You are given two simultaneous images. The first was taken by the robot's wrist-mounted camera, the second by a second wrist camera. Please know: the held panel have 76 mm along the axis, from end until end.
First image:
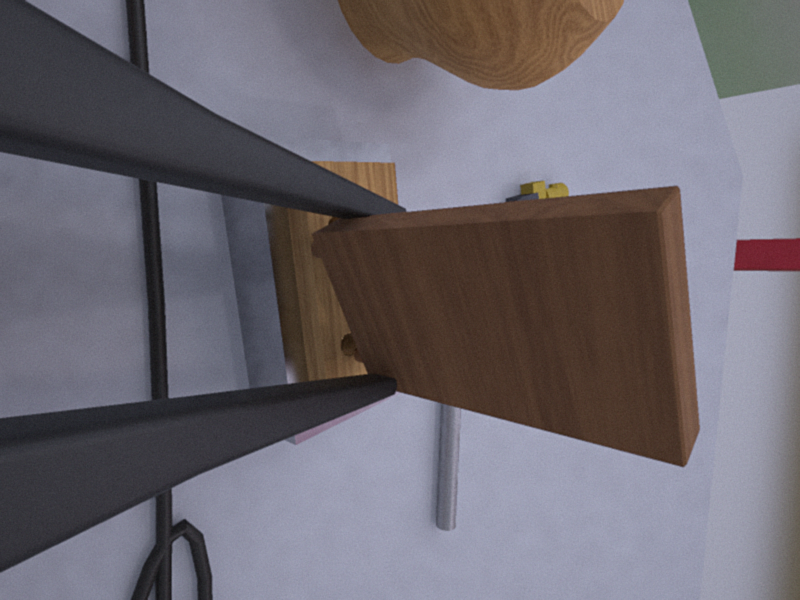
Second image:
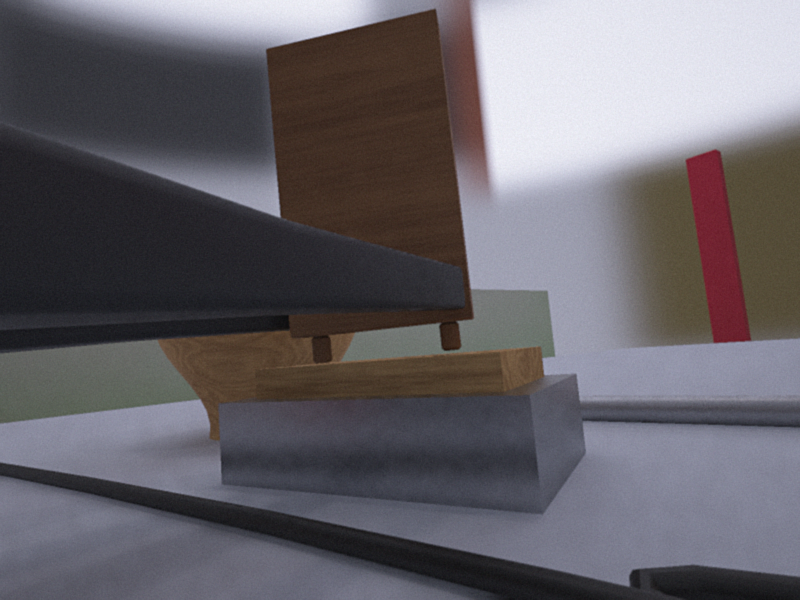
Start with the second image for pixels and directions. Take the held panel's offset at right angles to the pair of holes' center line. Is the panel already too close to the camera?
Yes

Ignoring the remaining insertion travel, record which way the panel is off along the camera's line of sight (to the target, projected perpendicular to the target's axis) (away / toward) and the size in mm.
Toward, 4.3 mm

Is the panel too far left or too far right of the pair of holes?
right

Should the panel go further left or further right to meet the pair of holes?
left
